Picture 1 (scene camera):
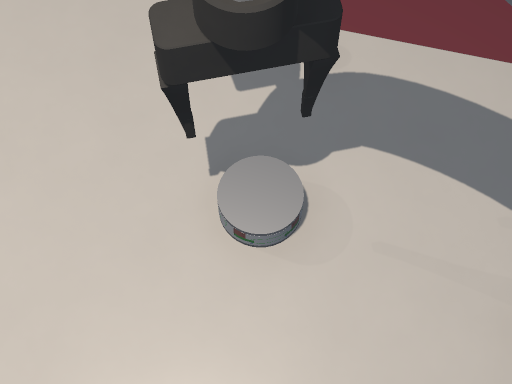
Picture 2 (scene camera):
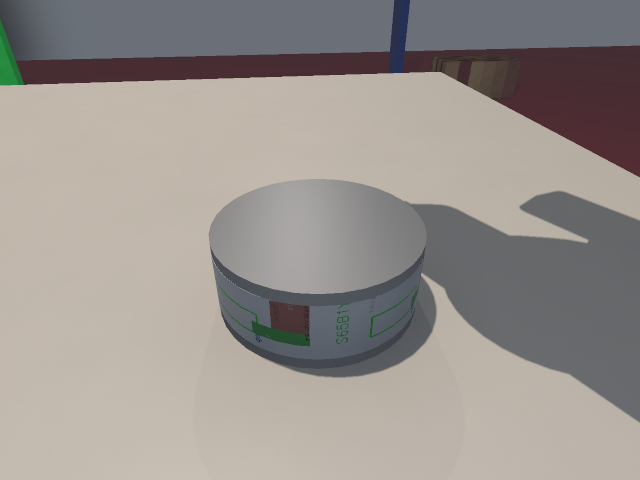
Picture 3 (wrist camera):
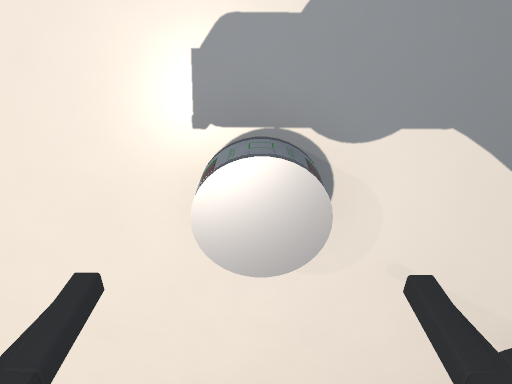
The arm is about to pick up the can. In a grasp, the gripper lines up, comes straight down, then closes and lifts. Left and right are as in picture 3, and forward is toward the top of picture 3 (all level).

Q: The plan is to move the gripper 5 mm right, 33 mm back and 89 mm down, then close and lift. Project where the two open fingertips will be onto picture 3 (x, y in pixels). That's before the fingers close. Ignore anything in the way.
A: [184, 219] and [342, 220]

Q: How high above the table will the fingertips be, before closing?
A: 30 mm

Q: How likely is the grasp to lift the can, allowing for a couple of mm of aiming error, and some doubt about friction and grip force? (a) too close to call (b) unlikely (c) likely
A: c

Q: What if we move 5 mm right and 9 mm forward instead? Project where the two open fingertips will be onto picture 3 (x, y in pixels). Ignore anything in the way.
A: [113, 259] and [426, 261]

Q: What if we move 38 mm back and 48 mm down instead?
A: [159, 271] and [350, 273]

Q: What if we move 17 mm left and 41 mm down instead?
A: [103, 214] and [326, 216]

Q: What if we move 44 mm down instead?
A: [144, 211] and [364, 213]
